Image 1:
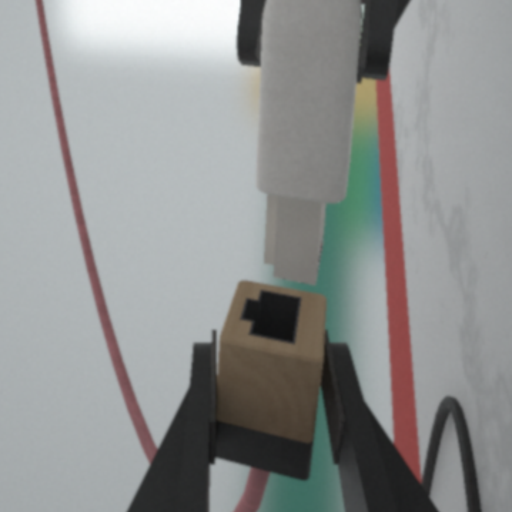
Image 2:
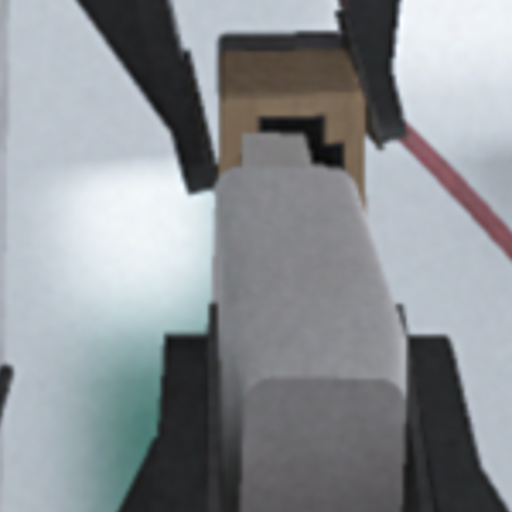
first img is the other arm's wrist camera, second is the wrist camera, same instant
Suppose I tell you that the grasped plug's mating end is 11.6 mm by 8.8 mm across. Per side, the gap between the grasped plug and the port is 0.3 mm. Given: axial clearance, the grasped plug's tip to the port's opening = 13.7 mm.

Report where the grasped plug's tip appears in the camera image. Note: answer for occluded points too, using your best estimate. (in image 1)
[299, 262]
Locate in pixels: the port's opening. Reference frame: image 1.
[276, 315]
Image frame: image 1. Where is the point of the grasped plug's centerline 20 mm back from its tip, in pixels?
[306, 147]
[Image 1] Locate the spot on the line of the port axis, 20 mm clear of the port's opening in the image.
[285, 213]
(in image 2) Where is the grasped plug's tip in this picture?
[270, 186]
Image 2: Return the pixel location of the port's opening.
[292, 169]
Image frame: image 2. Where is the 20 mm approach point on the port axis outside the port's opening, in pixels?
[305, 251]
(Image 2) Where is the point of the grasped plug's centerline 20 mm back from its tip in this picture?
[287, 280]
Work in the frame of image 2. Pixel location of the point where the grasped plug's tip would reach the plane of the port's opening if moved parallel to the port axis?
[264, 135]
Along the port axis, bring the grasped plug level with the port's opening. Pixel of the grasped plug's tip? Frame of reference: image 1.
[292, 334]
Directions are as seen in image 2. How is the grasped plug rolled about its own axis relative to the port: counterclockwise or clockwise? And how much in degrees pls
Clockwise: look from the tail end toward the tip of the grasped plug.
3 degrees clockwise
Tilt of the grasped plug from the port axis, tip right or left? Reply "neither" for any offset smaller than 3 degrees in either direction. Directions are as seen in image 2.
neither
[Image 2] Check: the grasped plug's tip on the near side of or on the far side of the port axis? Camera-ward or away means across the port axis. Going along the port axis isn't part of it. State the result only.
Near side
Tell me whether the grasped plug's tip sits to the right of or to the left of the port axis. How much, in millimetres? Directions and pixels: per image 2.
2.7 mm left
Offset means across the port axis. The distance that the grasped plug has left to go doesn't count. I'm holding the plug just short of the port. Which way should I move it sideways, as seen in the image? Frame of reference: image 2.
Right.
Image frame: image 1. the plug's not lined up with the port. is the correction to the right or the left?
to the left
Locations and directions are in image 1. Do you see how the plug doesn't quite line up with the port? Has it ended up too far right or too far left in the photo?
It's ended up too far right.
